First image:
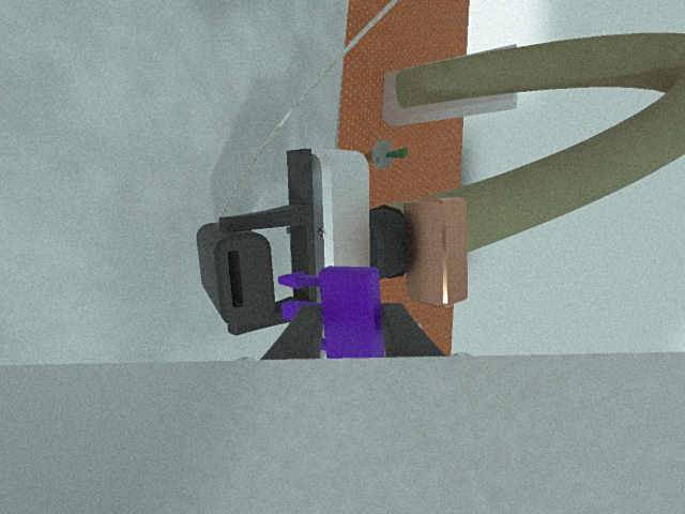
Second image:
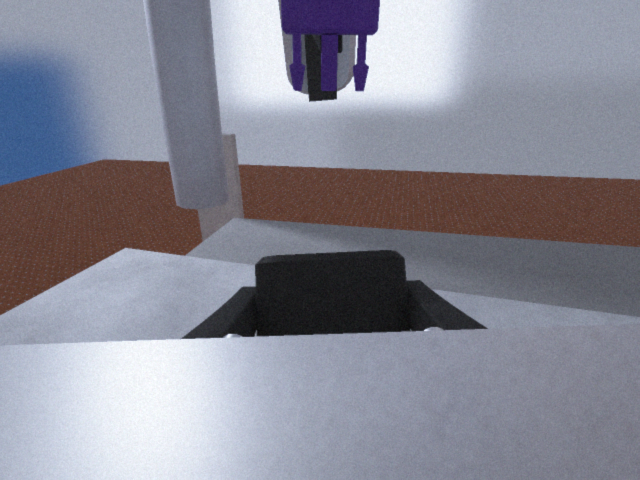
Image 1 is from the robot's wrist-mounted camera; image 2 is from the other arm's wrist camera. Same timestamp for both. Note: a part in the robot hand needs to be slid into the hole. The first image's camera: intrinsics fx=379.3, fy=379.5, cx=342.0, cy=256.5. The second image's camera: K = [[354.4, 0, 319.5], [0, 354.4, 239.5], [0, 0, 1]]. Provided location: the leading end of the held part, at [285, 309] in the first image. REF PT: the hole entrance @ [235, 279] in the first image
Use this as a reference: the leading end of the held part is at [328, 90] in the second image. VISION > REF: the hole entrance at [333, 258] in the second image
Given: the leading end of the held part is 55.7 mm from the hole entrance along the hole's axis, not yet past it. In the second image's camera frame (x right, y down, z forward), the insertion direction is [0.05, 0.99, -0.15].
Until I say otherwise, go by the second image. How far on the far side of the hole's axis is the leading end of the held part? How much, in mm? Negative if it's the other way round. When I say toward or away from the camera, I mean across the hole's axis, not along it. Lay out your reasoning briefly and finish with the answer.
The second image: leading end at [328, 90], hole at [333, 258]
The first image: leading end at [285, 309], hole at [235, 279]
Let g be the gap along the axis, d the offset away from the second image's camera, and s the offset to the right in the second image
s ≈ 1.4 mm
In the second image it looks 55.9 mm out along the axis: 1.0 g - 0.1 d = 55.9
In the first image it looks -4.4 mm across the axis (down is positive): 0.77 d - 0.64 s = -4.4
Solving: g = 55.4 mm, d = -4.6 mm
Answer: -4.6
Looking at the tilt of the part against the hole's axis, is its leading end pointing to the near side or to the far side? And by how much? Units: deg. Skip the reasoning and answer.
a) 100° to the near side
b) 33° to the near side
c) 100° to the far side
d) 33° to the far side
d
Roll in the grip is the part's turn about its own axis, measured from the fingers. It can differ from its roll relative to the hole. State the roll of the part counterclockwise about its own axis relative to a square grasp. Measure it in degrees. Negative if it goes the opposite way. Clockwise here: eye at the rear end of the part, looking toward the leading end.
6
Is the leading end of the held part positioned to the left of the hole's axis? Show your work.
Leading end at [328, 90], hole at [333, 258]
Gap along the axis ≈ 55.7 mm
Pushed straight in, it lands at [337, 256]
Its miss has a component of 4.4 px right
Scale that way ≈ 3.15 px/mm
Offset = 4.4 / 3.15 = 1.4 mm
Answer: no
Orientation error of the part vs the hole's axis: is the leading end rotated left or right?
left
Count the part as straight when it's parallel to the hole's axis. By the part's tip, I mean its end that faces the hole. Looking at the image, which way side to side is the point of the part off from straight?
Left
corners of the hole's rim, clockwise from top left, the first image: [227, 251], [238, 250], [243, 306], [232, 308]
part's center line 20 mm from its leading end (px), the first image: [336, 314]
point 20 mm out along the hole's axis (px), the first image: [246, 289]
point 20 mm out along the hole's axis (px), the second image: [330, 198]
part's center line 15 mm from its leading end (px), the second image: [329, 39]
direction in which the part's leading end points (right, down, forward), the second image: [-0.01, 0.91, 0.42]
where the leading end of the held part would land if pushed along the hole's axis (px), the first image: [245, 275]
